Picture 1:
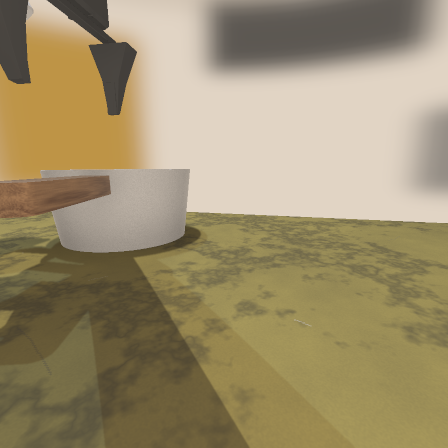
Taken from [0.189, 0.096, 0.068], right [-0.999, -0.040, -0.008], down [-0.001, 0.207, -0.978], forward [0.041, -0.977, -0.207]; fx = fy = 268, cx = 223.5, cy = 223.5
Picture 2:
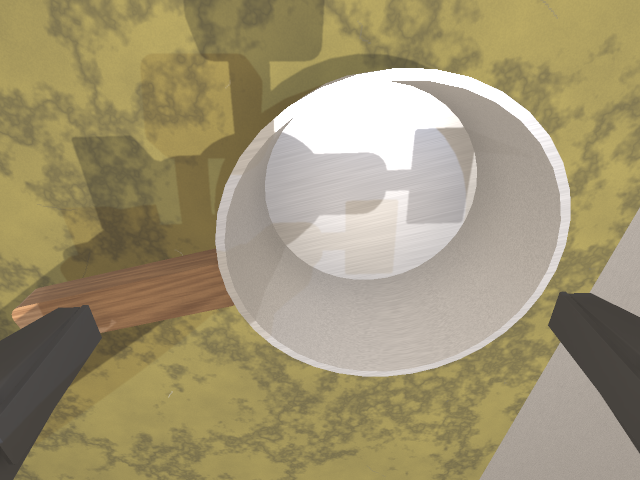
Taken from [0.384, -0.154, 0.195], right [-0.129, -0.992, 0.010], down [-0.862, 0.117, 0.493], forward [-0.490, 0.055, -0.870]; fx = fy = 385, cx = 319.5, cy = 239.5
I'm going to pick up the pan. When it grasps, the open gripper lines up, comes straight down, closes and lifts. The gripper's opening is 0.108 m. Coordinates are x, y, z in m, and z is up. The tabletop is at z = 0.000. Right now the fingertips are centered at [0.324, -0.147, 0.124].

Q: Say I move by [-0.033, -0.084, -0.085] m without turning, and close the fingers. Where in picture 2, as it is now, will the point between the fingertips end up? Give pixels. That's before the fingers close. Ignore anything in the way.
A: [511, 227]

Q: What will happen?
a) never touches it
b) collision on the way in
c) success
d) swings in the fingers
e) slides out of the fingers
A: c

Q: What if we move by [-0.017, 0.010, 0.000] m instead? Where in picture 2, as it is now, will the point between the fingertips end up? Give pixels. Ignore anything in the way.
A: [292, 368]

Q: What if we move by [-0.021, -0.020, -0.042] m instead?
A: [384, 276]

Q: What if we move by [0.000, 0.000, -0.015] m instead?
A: [322, 277]

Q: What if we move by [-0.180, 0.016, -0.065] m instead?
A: [331, 472]

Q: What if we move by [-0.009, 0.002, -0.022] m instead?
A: [320, 289]

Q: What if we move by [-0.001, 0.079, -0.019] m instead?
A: [54, 302]

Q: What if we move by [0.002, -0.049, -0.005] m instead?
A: [526, 274]

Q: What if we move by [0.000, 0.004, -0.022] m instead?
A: [309, 266]
